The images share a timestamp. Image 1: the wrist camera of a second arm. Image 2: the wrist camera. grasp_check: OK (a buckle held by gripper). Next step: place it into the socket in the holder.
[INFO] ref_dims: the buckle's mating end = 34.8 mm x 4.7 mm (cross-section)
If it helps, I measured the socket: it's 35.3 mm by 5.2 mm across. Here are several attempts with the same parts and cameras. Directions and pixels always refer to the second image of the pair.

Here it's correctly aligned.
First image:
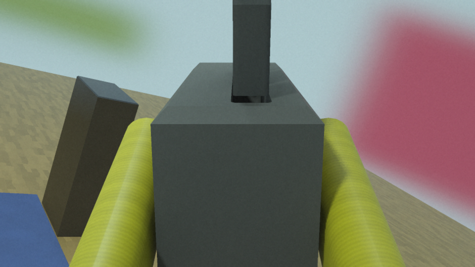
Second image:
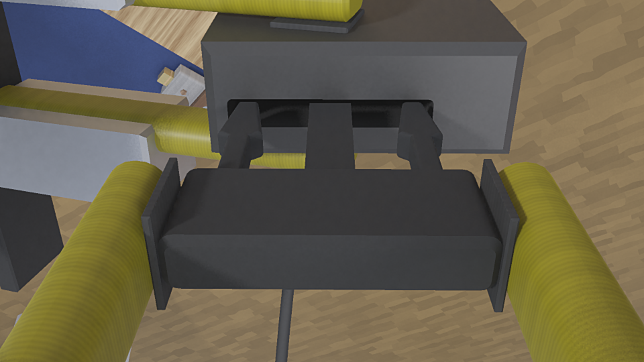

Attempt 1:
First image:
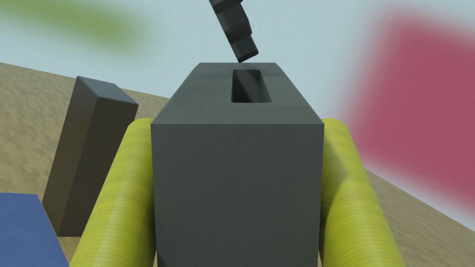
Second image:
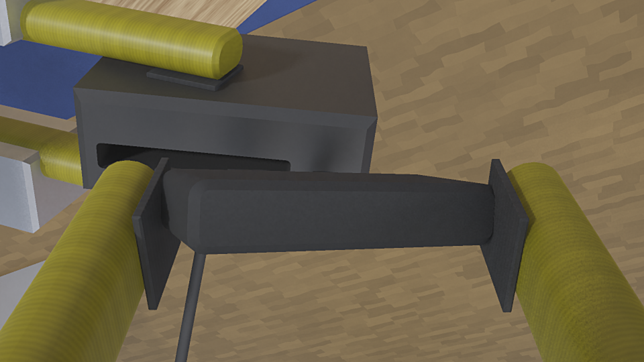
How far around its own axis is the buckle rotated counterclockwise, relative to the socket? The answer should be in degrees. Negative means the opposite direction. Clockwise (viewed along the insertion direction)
-3

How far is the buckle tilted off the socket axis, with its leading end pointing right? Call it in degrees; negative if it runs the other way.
-16

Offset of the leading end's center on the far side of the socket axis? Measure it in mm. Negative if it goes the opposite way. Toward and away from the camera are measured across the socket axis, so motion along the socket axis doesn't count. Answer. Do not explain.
-3.8
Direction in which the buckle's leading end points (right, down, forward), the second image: [-0.42, -0.09, 0.91]

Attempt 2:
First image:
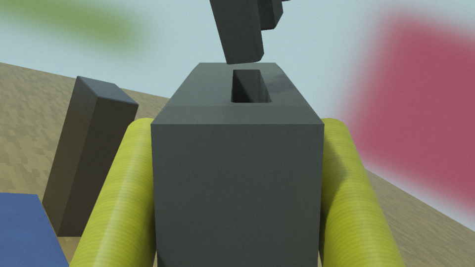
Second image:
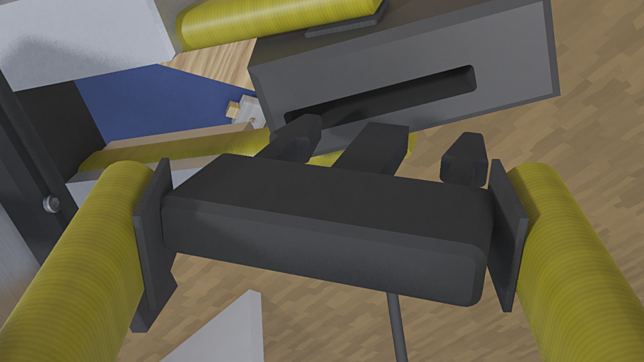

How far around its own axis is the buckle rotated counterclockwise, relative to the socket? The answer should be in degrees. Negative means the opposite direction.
-16

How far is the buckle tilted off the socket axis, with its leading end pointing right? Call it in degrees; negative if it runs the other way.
16

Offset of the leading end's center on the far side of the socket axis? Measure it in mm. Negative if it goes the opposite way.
2.7
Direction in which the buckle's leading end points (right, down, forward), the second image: [0.31, -0.37, 0.88]

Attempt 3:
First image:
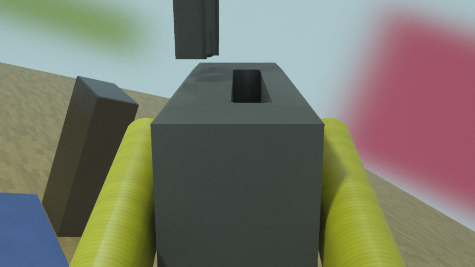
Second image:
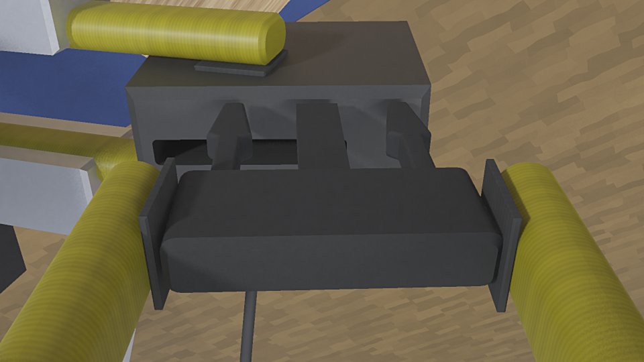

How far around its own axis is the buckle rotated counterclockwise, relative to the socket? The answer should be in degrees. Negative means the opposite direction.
-2

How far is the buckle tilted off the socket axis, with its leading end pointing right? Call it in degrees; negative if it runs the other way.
-4

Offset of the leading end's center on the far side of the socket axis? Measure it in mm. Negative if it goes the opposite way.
-10.7
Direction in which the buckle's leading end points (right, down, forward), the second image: [-0.06, -0.50, 0.87]

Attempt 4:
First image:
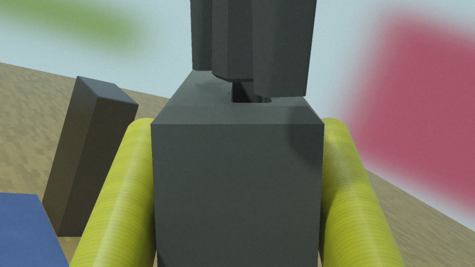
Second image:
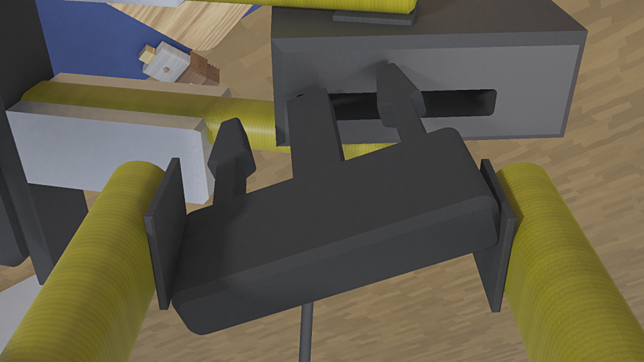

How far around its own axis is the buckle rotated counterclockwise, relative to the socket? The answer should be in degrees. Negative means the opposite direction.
18

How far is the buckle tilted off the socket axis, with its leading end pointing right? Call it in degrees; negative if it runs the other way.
-1

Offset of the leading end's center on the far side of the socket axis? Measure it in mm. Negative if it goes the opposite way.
-5.1
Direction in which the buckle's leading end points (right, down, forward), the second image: [-0.09, -0.55, 0.83]
